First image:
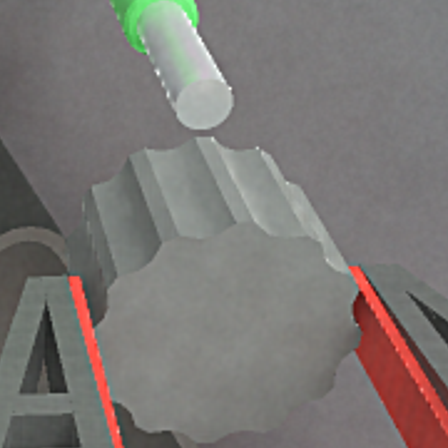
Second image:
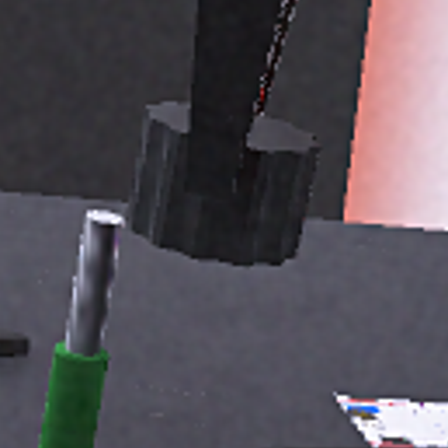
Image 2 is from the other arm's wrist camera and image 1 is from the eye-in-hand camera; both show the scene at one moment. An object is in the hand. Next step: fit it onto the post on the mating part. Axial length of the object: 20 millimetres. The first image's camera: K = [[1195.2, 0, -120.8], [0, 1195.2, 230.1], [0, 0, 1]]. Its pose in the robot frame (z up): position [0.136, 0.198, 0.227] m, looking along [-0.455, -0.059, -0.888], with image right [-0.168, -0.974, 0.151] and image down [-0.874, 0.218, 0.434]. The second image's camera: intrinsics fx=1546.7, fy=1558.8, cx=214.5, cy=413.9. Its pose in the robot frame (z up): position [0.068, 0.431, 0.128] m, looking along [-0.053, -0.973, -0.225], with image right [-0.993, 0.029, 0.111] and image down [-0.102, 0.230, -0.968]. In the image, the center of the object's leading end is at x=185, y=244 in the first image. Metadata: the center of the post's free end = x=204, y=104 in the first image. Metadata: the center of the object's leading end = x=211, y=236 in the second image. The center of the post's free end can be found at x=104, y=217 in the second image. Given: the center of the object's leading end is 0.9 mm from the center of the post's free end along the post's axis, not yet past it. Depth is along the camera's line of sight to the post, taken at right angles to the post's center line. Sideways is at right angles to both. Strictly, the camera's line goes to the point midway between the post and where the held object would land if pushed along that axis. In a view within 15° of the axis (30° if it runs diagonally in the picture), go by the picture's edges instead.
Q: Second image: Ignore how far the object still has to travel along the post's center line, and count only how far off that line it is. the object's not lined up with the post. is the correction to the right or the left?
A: to the left
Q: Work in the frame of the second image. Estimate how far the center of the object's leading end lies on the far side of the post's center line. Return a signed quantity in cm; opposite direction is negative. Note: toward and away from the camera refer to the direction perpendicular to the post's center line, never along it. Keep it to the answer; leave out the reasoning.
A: -0.26
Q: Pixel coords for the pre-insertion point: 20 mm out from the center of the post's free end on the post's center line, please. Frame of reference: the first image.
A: x=246, y=185
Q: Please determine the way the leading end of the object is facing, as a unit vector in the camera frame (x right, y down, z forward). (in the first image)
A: [0.00, -0.53, 0.85]
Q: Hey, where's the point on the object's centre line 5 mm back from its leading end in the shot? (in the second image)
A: x=216, y=210
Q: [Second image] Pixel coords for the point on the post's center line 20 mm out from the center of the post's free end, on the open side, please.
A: x=123, y=108
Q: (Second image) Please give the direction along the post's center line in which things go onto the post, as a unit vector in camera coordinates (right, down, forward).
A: [-0.19, 0.91, 0.38]
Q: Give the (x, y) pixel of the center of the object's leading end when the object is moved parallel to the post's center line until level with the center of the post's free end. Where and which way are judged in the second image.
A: x=210, y=241
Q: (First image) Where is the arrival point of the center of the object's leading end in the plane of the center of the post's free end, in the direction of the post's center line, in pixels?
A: x=184, y=241
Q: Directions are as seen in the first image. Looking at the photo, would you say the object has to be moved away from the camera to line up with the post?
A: No
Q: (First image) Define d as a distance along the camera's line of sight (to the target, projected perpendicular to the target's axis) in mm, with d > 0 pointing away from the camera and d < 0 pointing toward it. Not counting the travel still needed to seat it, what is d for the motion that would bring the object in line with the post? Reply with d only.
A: -17.6
